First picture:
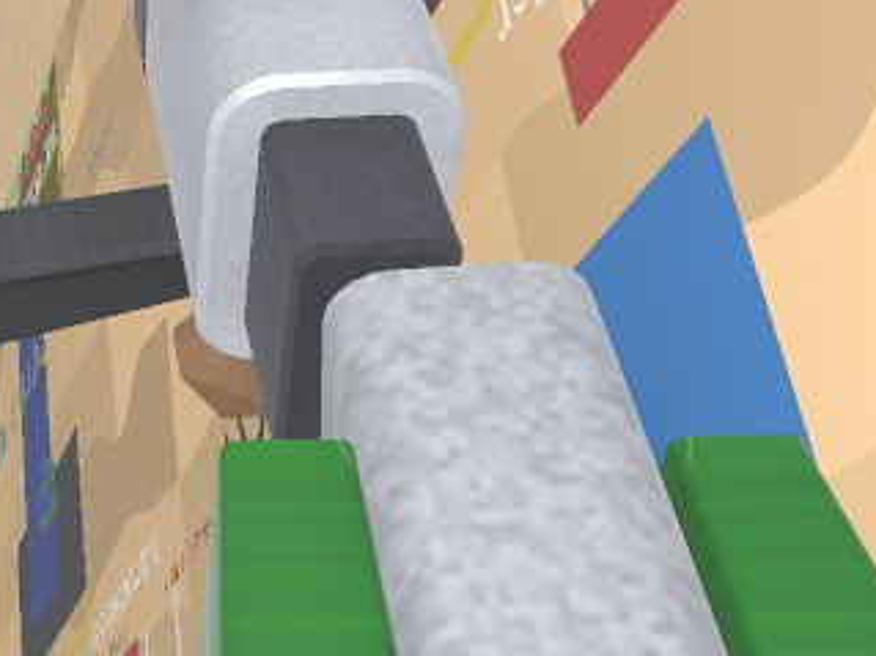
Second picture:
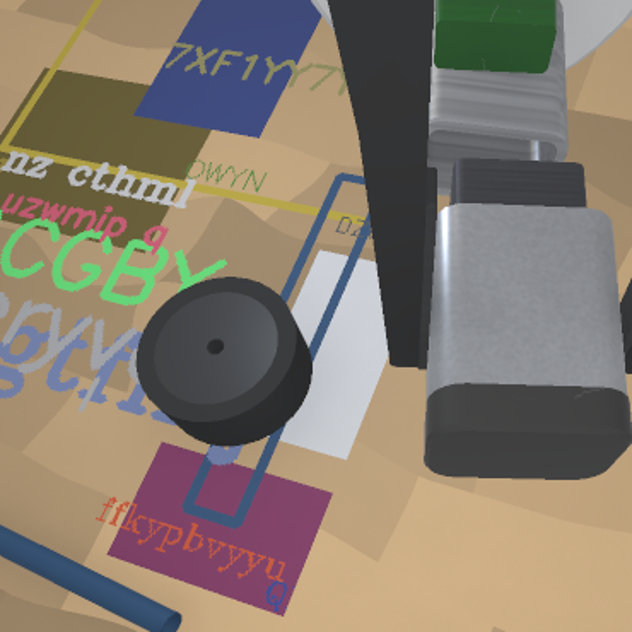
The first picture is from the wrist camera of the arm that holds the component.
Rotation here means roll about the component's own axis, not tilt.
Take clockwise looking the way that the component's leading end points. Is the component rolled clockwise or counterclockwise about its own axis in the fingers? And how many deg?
Counterclockwise, 5°
